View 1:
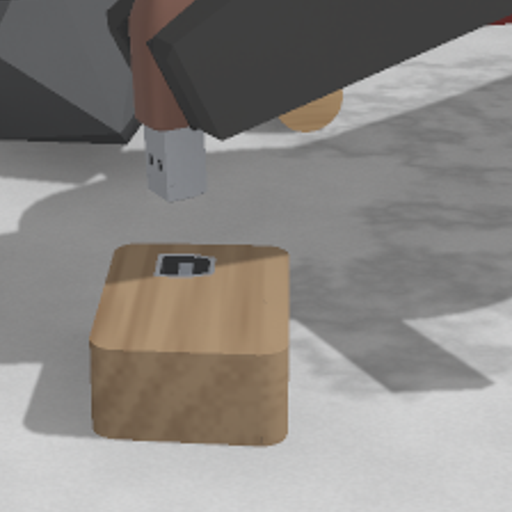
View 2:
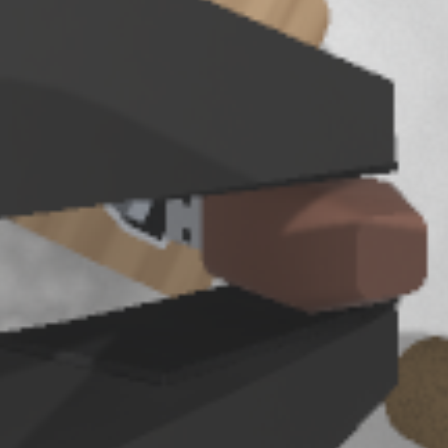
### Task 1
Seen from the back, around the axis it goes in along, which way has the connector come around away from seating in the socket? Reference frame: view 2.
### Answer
Counterclockwise
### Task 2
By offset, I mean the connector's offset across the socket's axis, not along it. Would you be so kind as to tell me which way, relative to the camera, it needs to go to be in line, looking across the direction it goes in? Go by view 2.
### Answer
Toward the camera
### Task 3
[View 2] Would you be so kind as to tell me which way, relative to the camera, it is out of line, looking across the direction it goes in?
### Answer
Away from the camera
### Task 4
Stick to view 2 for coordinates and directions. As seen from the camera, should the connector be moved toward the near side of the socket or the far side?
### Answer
near
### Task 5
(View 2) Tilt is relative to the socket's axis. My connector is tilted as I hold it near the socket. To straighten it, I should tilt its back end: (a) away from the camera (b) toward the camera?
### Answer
b
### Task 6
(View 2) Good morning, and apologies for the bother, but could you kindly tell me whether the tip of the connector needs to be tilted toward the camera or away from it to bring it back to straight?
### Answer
Away
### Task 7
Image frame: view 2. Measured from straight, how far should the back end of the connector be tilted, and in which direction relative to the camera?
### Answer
2°, toward the camera
